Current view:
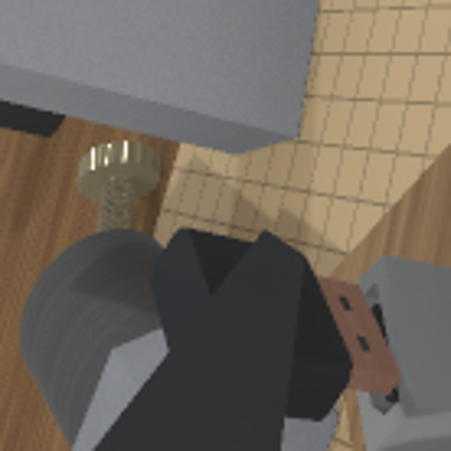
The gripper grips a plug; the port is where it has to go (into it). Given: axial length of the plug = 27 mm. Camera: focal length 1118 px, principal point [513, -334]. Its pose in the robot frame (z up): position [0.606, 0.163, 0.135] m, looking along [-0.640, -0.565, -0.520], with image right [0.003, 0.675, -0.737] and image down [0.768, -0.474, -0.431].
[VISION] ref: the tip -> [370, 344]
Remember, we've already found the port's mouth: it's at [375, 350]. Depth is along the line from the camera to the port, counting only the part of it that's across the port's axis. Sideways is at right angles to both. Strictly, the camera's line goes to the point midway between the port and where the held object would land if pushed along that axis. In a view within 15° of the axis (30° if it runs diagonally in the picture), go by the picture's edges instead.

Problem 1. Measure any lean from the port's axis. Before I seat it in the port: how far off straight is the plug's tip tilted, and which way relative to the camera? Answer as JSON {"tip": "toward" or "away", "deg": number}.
{"tip": "away", "deg": 4}
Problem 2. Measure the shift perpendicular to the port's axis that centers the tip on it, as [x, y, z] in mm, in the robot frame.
[0.7, 0.3, 0.0]
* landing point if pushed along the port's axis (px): [374, 344]
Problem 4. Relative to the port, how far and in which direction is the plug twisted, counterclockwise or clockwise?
It's twisted 16° counterclockwise.
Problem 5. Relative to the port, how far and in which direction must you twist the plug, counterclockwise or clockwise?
Twist it 16° clockwise.
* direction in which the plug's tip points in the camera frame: [0.68, 0.48, 0.56]
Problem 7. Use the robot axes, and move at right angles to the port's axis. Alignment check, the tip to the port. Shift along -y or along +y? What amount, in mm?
0 mm
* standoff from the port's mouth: 1 mm
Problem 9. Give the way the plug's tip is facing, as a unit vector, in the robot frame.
[0.01, -0.08, -1.00]
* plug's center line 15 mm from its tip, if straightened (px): [264, 328]
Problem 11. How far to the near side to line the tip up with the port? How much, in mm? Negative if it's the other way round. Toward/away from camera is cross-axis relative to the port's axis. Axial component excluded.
0
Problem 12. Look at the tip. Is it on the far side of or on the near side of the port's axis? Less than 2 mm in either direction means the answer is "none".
none
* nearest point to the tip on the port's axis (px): [371, 350]
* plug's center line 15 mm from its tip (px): [271, 325]
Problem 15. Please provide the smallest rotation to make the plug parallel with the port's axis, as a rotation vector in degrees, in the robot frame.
[5, 1, 0]
